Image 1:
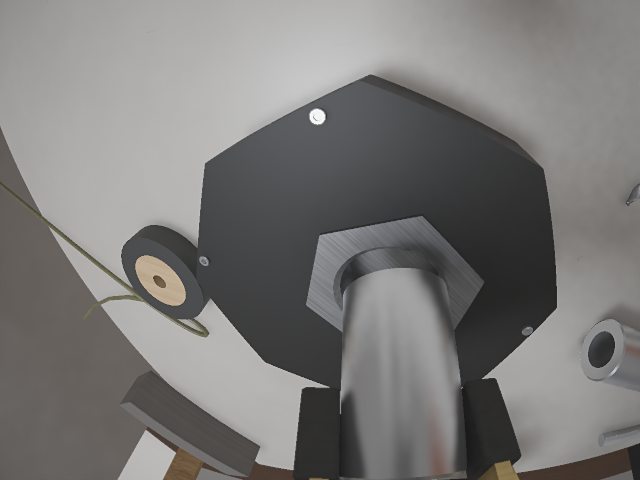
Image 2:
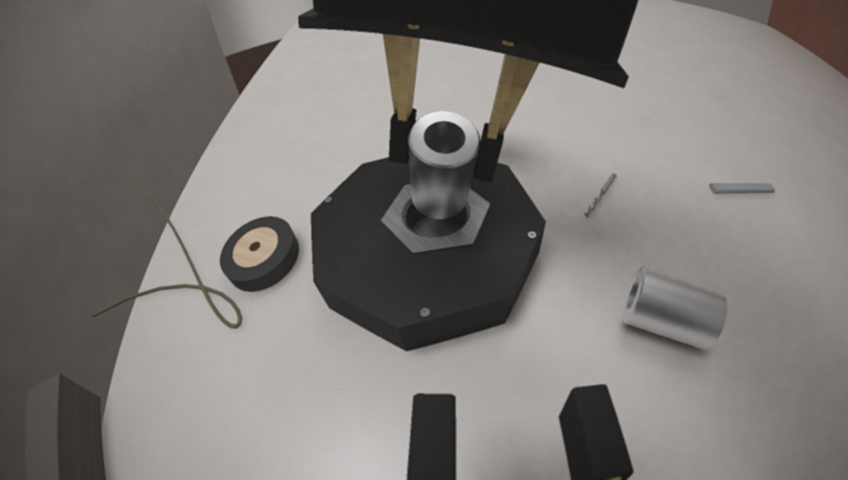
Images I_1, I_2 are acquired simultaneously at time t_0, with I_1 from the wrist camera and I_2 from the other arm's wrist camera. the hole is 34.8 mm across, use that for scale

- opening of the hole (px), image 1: (390, 295)
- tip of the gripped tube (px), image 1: (395, 297)
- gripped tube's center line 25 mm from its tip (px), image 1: (400, 379)
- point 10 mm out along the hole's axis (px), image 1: (387, 317)
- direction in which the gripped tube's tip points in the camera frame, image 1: [0.05, -0.79, 0.61]
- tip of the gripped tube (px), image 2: (439, 193)
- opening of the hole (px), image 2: (435, 211)
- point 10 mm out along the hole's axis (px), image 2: (434, 198)
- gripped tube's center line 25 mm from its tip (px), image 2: (441, 169)
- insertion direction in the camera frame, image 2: [0.10, 0.66, 0.74]
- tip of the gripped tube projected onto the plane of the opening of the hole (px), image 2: (440, 203)
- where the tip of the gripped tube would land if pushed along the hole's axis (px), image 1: (396, 280)

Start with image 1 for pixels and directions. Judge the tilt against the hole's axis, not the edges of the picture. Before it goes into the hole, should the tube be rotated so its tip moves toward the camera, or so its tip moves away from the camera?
It should be rotated so its tip moves away from the camera.

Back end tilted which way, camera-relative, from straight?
Away from the camera.

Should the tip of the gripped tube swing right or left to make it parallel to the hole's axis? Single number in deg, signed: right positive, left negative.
9

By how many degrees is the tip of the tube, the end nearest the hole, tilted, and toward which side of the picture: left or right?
9° to the left

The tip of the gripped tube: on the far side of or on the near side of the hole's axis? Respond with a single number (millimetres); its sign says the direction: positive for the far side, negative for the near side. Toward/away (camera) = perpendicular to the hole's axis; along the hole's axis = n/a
-6.7

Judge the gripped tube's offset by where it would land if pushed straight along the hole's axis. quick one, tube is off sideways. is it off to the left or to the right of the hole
to the right

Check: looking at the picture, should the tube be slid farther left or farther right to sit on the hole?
Farther left
